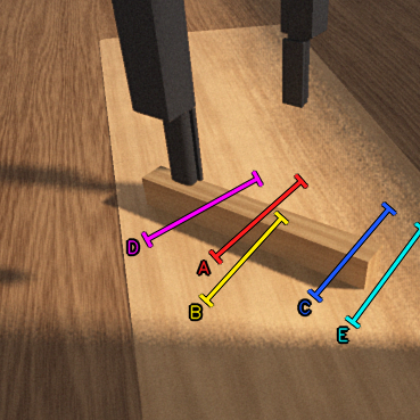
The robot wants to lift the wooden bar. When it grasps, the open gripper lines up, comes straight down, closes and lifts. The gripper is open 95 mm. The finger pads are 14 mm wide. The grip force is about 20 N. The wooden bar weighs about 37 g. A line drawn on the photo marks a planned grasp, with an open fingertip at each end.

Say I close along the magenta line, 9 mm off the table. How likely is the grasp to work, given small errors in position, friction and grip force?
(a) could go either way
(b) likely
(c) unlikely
b
